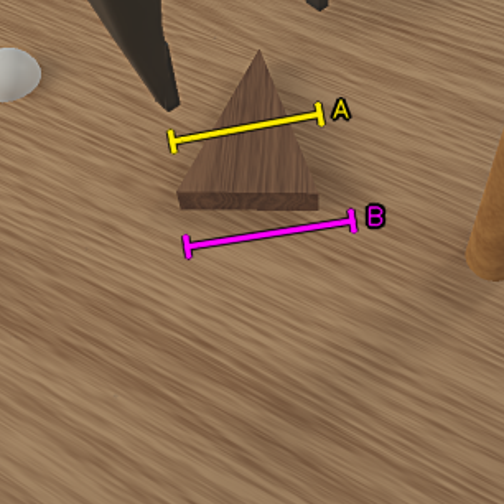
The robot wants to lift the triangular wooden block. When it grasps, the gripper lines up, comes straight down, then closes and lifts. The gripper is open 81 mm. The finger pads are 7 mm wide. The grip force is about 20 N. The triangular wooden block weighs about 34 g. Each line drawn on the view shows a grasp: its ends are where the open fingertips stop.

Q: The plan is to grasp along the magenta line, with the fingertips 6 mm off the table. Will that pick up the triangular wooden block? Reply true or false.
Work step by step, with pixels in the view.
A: Open fingertips: (187, 246) and (352, 220)
Way in: clear.
Between the pads: nothing. They close 9 mm to the side of it.
Answer: false
